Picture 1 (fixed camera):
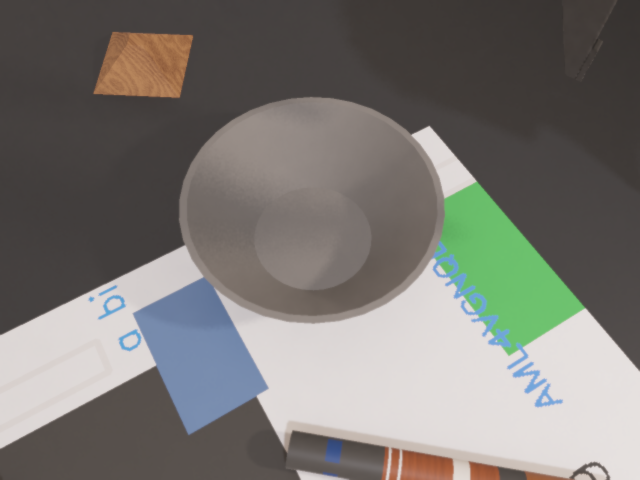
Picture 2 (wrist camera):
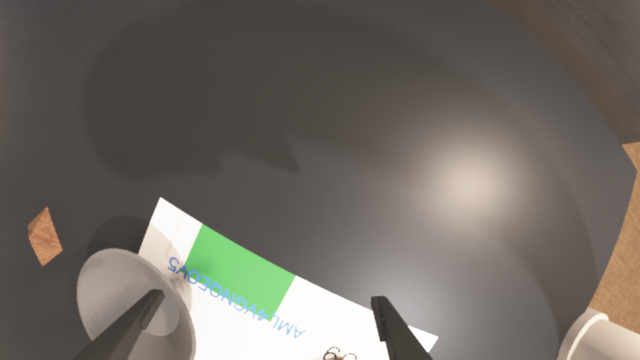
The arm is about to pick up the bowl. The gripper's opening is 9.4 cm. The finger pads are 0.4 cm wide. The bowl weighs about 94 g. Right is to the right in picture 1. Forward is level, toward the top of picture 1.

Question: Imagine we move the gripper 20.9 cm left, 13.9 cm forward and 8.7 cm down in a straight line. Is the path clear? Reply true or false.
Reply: true
